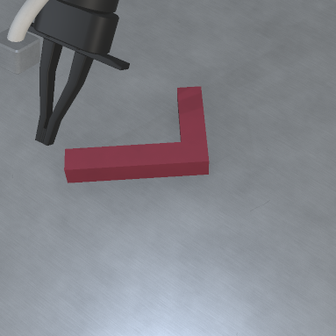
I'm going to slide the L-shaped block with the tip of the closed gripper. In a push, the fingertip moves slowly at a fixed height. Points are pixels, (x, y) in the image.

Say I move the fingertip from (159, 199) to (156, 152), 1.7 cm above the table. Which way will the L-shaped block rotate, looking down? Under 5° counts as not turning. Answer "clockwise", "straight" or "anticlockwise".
straight
